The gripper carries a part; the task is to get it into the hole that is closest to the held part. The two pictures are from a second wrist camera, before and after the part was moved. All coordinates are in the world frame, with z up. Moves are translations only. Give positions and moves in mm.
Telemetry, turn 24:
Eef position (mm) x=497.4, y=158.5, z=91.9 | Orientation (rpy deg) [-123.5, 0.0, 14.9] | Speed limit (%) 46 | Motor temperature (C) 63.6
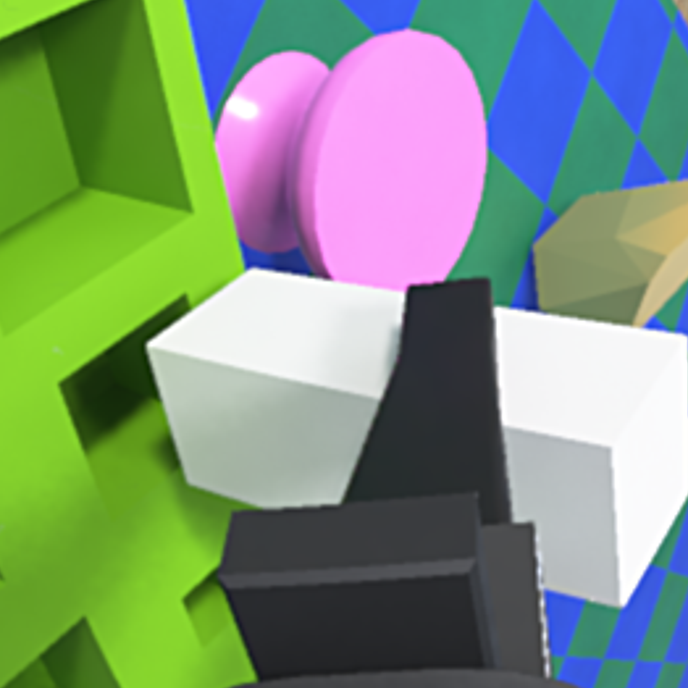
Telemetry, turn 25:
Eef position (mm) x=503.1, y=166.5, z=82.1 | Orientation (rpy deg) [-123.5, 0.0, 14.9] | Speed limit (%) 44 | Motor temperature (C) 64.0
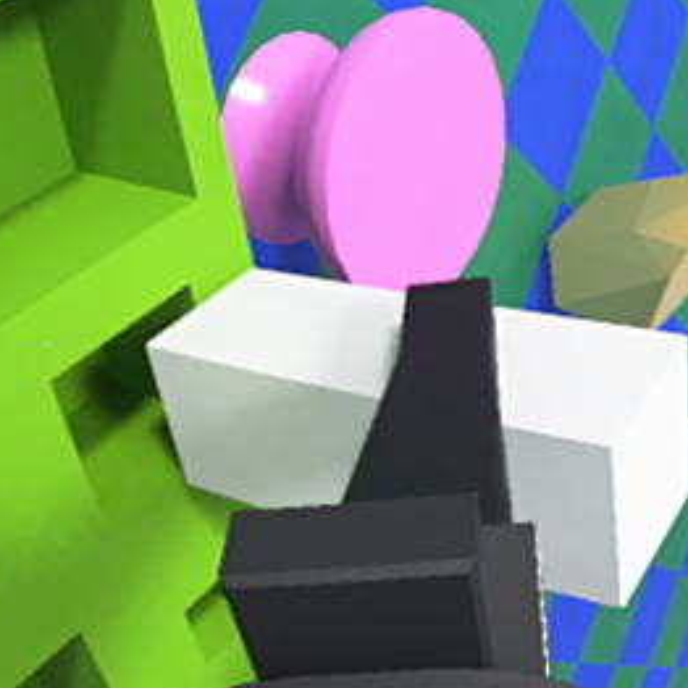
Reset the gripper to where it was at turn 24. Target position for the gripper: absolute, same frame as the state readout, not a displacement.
x=497.4, y=158.5, z=91.9
